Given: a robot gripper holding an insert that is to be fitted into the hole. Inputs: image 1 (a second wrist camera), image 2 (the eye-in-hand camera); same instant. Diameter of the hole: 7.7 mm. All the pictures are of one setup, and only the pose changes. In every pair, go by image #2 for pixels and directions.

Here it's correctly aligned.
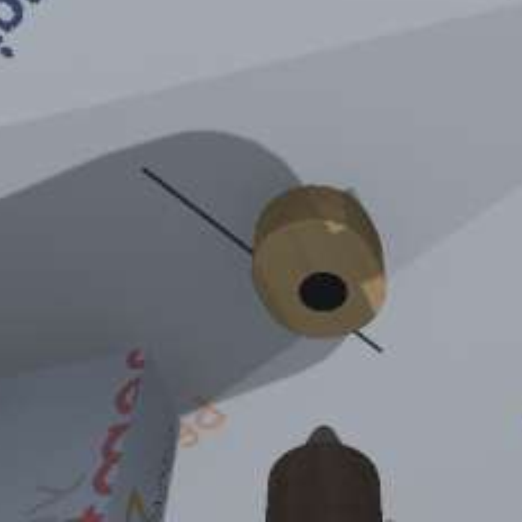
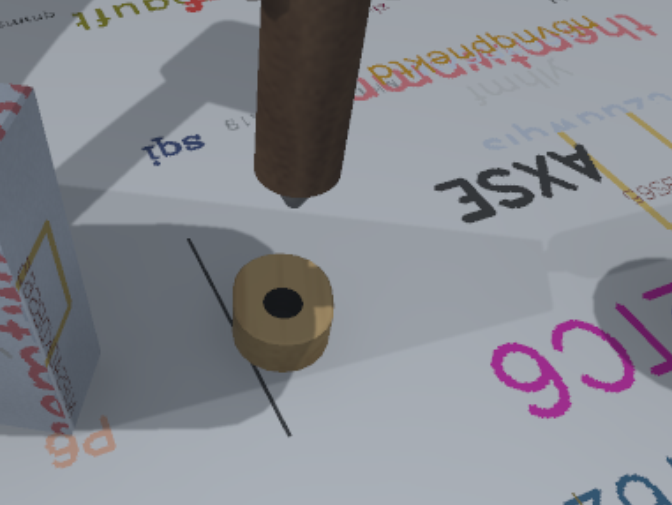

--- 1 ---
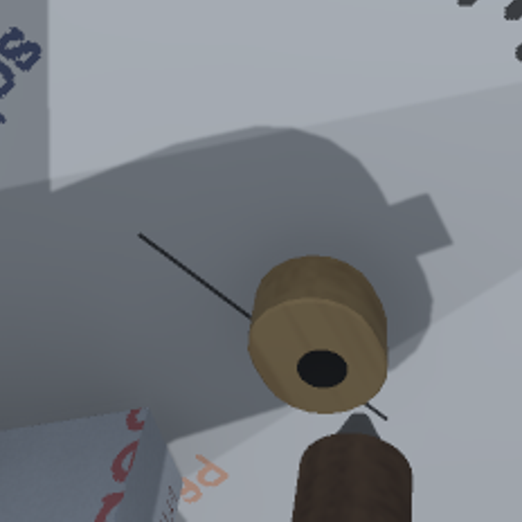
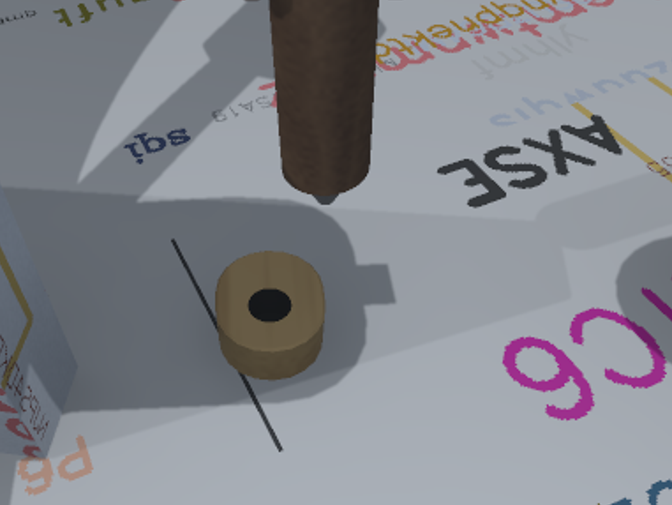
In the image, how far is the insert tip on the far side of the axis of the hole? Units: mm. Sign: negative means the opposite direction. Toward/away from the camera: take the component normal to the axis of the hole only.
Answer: 8.2

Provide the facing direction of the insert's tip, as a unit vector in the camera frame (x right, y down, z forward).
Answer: [0.13, 0.61, 0.78]
